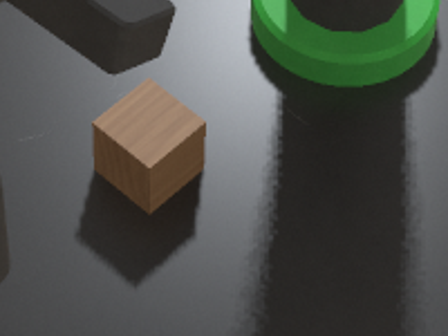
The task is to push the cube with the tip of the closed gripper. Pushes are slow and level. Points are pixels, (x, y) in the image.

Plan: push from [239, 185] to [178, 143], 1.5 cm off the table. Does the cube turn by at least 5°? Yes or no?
Yes
